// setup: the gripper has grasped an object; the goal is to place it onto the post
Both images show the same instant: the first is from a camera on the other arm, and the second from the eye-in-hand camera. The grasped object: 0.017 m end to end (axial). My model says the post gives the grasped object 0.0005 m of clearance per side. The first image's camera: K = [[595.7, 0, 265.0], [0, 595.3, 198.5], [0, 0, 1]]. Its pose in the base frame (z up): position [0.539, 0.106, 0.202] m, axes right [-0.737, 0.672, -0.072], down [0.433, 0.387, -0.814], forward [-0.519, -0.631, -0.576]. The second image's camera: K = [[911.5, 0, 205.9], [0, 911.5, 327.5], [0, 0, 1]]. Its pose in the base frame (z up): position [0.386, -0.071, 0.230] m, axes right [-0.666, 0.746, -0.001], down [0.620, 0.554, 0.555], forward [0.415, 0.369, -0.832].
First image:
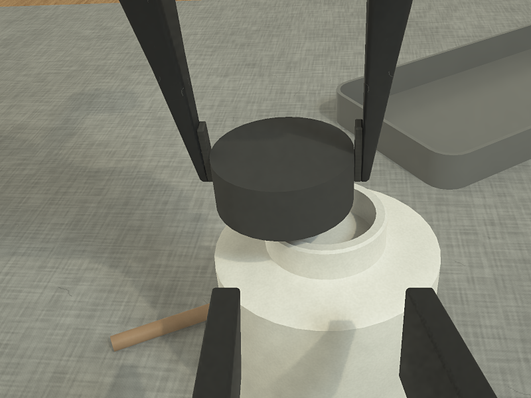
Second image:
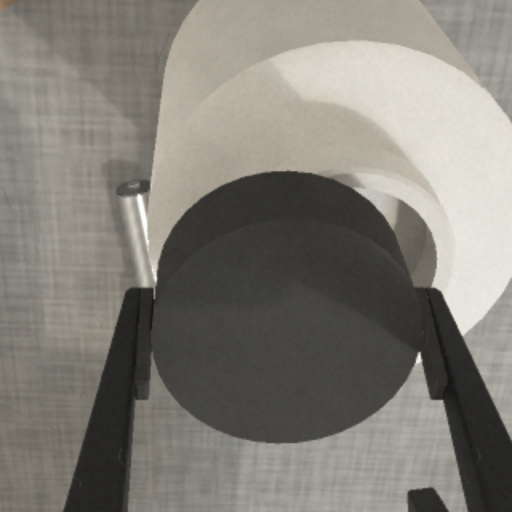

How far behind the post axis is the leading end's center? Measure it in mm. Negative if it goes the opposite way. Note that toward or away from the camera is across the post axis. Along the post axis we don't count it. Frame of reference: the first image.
1
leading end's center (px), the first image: (284,198)
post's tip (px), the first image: (324,211)
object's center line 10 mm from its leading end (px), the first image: (282,171)
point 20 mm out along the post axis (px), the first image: (323,157)
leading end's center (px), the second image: (279,284)
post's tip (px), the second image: (346,270)
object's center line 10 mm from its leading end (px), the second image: (283,315)
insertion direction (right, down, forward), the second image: [0.00, -0.55, 0.83]
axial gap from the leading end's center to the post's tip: 5 mm
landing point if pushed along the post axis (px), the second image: (277,269)
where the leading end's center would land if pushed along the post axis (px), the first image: (285,211)
